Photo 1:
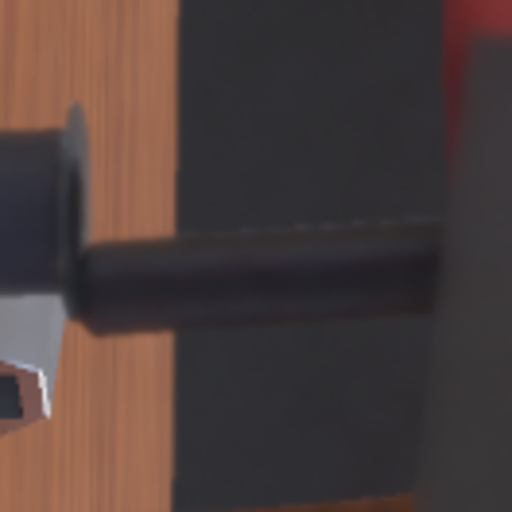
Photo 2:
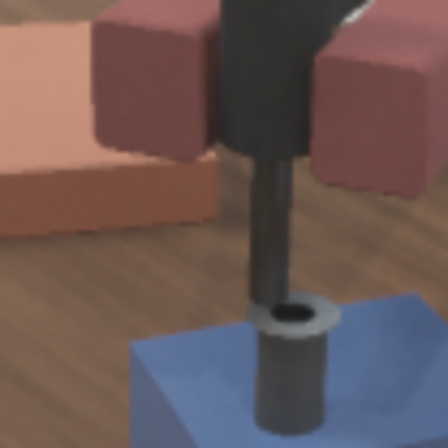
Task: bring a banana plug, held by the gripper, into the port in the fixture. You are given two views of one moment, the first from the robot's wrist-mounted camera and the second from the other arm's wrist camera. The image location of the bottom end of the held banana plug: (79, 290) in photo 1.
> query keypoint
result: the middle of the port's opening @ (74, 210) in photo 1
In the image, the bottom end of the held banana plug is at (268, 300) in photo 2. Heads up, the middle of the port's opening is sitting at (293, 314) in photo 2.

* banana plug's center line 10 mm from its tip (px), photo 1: (310, 274)
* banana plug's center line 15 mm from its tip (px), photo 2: (272, 165)
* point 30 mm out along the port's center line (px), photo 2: (303, 24)
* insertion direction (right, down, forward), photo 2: [-0.10, 0.92, 0.37]
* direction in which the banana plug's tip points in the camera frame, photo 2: [-0.11, 0.90, 0.42]
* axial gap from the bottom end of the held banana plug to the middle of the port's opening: 0 mm
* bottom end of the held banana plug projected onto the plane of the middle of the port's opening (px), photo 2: (268, 302)
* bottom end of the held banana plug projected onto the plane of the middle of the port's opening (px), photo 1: (74, 290)

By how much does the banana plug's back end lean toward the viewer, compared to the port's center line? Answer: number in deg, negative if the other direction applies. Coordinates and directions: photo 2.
+3

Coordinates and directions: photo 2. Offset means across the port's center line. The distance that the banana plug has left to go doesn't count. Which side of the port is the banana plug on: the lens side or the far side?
the far side

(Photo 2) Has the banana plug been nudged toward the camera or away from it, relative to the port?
Away from it
